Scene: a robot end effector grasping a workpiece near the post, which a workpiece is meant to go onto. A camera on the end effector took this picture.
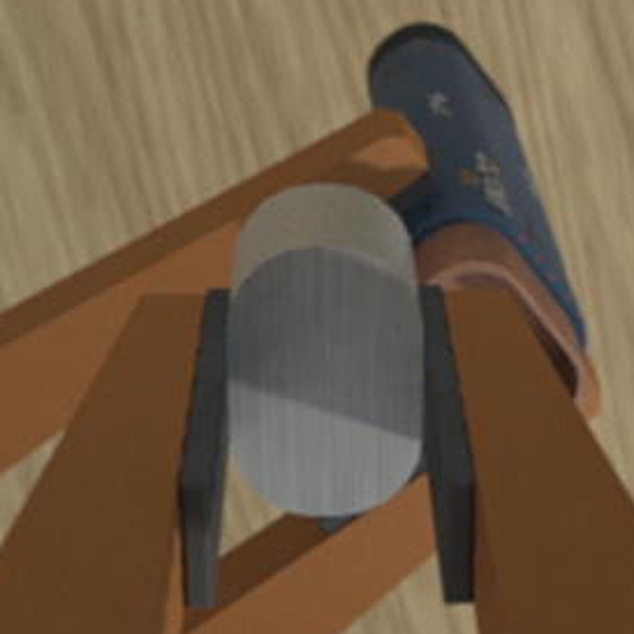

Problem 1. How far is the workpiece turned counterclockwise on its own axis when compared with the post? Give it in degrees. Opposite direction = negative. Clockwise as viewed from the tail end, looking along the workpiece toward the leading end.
-36

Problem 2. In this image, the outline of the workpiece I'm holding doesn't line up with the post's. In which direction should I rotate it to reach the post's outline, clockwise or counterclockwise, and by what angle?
Counterclockwise, 36°.

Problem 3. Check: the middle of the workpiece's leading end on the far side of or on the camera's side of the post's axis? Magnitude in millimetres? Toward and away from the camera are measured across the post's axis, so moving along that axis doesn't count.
9.6 mm to the camera's side

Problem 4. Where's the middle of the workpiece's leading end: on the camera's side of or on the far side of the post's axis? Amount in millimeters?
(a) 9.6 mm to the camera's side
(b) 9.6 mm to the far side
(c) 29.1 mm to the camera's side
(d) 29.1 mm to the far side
a

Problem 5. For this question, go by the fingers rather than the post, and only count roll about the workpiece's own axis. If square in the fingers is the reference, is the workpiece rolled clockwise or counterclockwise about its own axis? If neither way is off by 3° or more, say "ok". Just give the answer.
ok

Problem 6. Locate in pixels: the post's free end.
(499, 354)

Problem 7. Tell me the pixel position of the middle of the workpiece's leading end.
(324, 310)

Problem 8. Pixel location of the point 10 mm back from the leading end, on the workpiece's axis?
(325, 356)

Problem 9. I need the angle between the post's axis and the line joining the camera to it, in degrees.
27

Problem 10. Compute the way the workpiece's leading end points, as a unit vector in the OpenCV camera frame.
[0.00, -0.29, 0.96]

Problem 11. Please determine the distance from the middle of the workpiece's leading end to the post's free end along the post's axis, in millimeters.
5.0

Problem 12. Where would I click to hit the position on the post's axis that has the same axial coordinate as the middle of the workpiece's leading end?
(504, 376)

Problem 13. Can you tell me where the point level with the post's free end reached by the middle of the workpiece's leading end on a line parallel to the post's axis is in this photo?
(323, 289)
